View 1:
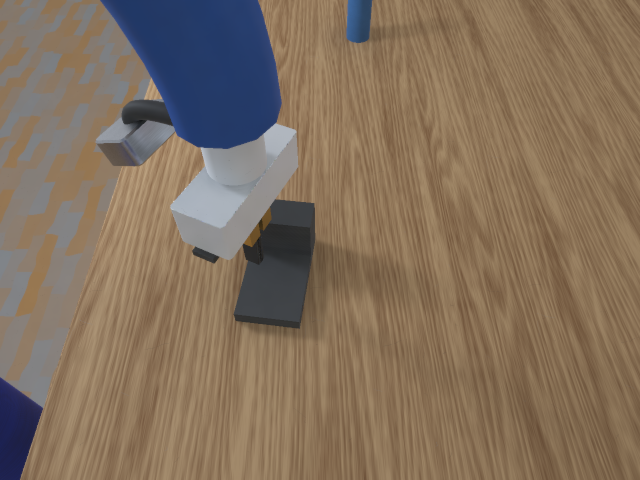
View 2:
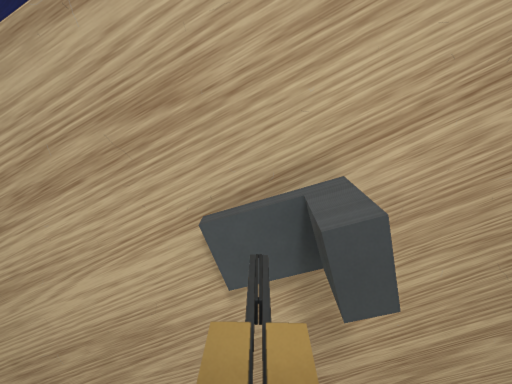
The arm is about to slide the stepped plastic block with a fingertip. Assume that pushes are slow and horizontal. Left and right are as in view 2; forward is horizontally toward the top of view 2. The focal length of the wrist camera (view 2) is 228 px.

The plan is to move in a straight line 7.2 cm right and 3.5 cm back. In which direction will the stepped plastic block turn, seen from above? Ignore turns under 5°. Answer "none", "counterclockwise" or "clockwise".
counterclockwise

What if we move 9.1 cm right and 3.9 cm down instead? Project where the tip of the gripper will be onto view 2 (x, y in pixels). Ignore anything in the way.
(393, 228)

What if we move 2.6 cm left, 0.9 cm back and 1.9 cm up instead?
(202, 307)

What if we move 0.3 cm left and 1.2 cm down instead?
(253, 250)

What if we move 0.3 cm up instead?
(258, 268)

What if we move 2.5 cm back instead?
(258, 301)
